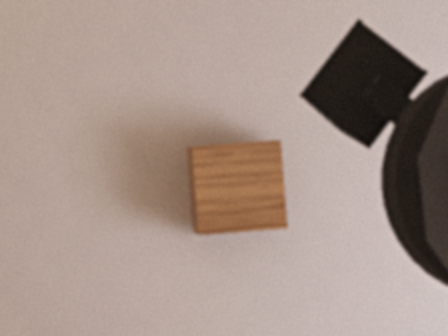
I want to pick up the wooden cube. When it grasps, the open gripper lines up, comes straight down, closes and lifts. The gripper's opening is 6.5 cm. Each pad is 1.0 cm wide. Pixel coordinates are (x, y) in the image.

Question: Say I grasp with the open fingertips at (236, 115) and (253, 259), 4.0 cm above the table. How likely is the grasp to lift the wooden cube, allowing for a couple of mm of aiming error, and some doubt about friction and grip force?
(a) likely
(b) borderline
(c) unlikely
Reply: b
